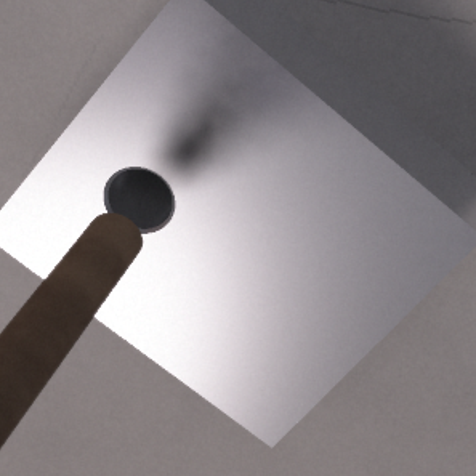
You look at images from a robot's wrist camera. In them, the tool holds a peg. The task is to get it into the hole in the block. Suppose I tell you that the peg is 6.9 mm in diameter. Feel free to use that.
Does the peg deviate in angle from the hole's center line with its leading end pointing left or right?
right
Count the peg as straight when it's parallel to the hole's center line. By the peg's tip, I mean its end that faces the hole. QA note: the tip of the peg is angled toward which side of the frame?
Right
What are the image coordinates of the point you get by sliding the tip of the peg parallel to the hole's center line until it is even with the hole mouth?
[143, 203]
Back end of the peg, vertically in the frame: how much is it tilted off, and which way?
9°, down
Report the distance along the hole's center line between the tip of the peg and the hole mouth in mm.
11.2 mm
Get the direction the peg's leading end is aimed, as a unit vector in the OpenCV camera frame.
[0.13, -0.51, 0.85]
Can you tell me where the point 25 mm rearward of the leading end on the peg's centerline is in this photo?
[18, 365]
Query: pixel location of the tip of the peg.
[116, 236]
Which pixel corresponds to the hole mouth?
[139, 200]
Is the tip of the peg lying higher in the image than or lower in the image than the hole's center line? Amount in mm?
lower, 0.3 mm
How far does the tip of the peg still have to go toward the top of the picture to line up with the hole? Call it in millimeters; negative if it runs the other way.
0.3
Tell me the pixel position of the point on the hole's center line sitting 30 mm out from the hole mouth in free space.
[53, 303]
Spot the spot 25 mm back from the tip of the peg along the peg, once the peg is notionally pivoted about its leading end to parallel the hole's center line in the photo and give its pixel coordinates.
[36, 334]
